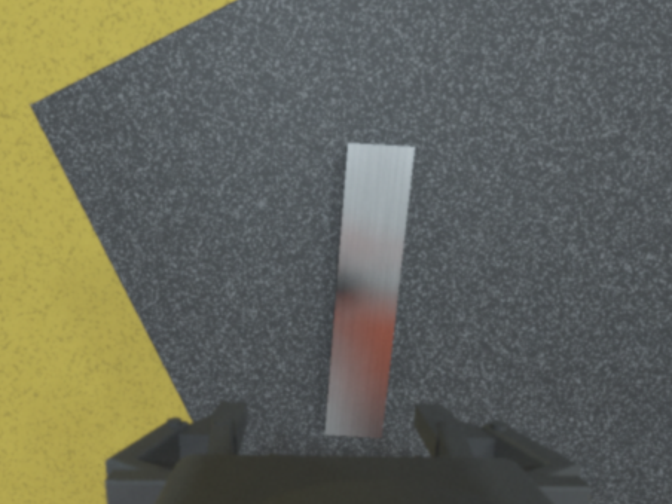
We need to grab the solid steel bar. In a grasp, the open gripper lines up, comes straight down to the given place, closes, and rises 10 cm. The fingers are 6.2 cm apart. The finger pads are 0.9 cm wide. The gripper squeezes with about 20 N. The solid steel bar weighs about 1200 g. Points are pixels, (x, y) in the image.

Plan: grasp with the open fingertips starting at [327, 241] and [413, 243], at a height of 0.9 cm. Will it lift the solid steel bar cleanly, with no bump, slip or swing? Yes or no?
No
